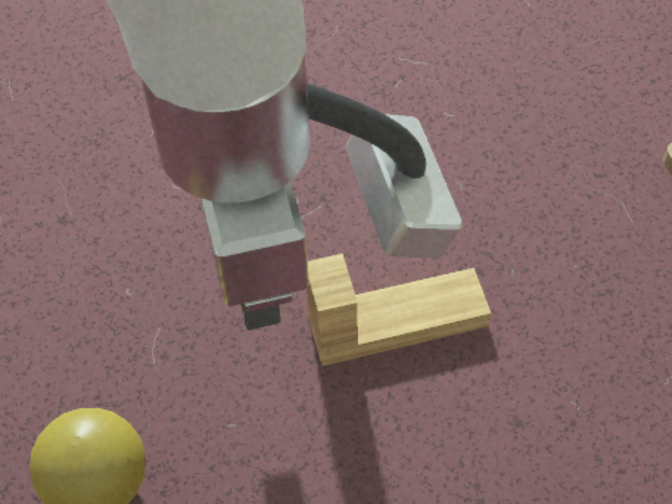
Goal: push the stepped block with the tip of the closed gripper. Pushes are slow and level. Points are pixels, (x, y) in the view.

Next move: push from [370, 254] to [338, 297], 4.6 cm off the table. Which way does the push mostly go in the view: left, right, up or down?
down

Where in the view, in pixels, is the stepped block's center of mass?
[373, 311]

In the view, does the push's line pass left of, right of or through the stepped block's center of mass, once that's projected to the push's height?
Left of it

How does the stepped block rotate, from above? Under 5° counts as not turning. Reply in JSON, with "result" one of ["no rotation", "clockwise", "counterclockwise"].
{"result": "counterclockwise"}
